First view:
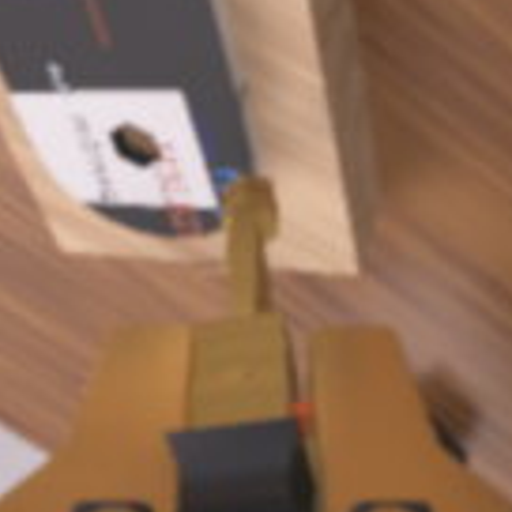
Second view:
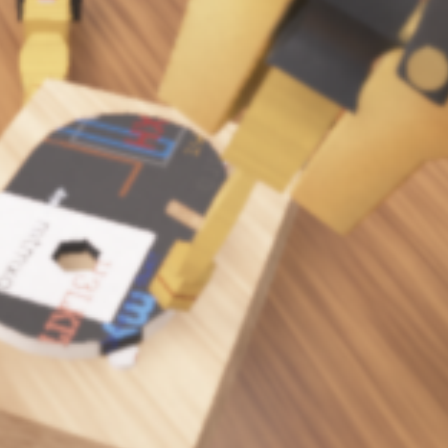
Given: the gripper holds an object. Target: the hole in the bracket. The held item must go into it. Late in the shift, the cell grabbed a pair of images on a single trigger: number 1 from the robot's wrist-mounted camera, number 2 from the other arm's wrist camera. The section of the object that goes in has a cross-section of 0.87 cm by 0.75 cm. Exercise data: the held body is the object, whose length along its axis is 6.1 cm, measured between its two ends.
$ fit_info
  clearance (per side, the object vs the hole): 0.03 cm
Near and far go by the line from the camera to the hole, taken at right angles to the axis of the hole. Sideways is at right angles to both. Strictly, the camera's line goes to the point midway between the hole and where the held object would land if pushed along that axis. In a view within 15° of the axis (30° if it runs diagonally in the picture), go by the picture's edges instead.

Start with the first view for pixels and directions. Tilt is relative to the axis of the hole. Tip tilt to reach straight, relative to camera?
16° toward the camera.

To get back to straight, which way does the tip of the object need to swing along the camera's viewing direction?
Toward the camera

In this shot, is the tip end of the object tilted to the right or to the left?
It's tilted to the left.

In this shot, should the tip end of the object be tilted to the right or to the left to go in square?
It should be tilted to the right.

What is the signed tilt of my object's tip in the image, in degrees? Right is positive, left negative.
-13°

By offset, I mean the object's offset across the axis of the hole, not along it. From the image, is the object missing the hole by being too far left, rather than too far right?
No

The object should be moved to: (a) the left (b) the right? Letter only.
a

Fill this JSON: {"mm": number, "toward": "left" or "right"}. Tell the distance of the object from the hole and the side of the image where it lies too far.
{"mm": 19.3, "toward": "right"}
